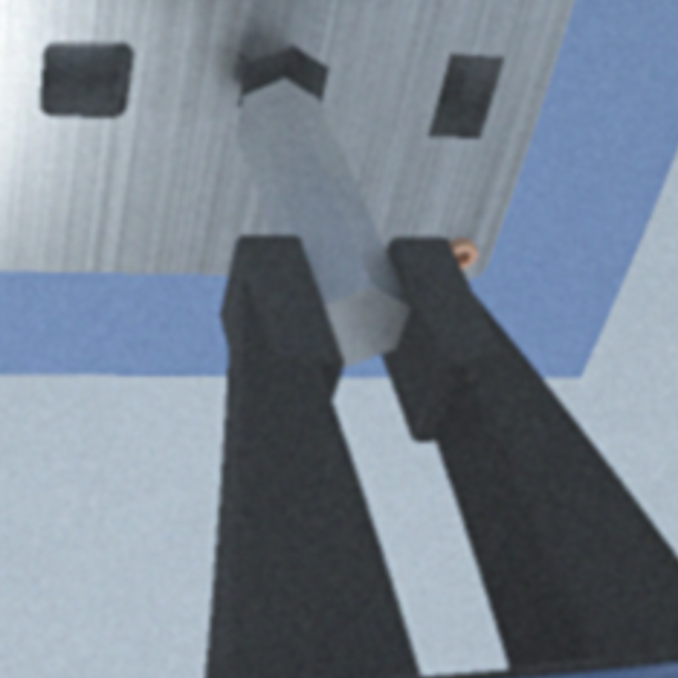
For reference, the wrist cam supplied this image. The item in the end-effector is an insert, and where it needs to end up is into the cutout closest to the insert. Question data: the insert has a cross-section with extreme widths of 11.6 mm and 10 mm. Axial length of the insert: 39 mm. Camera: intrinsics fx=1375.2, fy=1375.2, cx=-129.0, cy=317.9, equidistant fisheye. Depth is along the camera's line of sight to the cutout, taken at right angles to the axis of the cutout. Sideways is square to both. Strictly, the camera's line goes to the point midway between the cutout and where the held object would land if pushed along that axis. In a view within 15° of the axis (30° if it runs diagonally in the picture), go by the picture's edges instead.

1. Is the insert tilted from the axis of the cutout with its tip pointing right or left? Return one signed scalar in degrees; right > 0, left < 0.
-1.1

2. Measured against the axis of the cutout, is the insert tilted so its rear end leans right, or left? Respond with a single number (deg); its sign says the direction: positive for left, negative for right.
-1.1
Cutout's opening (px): (283, 87)
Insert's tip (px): (277, 117)
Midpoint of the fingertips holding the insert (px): (334, 277)
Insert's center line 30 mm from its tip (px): (338, 271)
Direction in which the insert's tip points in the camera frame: [0.00, -0.67, 0.74]

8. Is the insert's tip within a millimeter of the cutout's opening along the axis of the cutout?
No
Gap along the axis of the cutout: 7 mm
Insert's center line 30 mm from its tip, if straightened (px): (333, 271)
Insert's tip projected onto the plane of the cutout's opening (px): (266, 88)
